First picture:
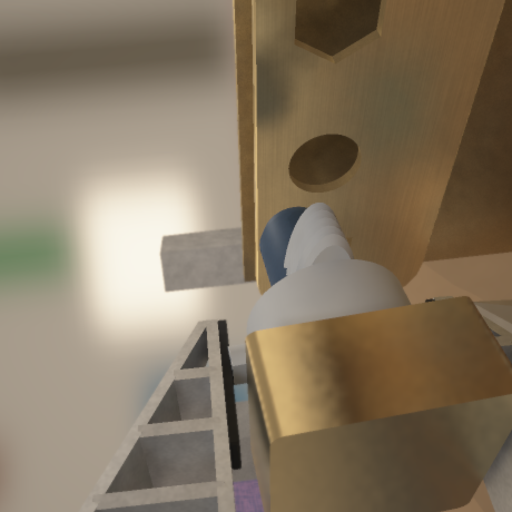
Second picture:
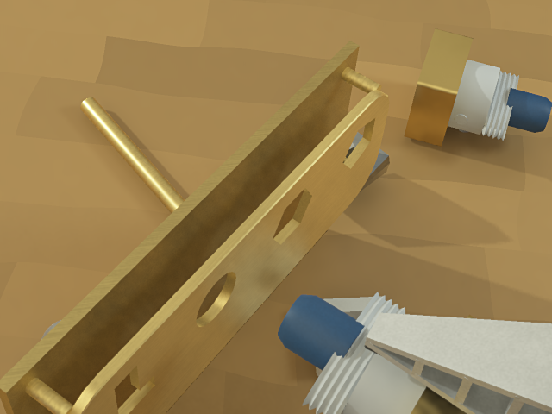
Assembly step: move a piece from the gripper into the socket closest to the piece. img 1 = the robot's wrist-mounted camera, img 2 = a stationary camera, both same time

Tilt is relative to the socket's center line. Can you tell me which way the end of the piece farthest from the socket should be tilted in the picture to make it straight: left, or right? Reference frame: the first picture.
Left
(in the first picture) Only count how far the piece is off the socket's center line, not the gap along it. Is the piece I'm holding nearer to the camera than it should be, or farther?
It's nearer than it should be.
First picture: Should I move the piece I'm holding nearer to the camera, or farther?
I should move it farther.
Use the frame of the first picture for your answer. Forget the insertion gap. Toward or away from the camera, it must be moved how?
Away from the camera
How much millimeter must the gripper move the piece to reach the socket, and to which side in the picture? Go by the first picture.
12.8 mm to the right
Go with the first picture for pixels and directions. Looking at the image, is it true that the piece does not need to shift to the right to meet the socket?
No
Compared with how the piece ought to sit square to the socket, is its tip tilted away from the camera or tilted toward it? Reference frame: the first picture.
Away from the camera
